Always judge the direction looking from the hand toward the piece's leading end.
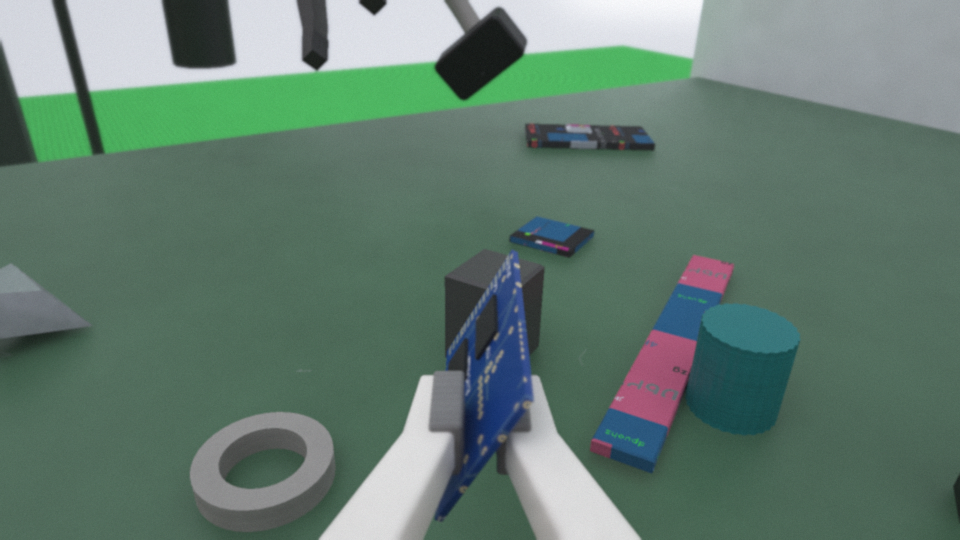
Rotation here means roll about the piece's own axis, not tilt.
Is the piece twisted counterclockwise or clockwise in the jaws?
clockwise

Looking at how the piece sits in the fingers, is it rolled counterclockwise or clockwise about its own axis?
clockwise

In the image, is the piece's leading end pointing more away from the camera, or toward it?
away
